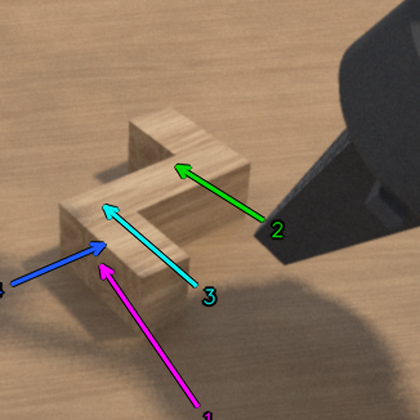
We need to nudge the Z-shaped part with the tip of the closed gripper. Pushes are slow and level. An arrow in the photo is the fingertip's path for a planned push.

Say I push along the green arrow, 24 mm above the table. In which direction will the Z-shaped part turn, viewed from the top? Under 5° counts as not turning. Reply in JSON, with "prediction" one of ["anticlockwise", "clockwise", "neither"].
{"prediction": "anticlockwise"}
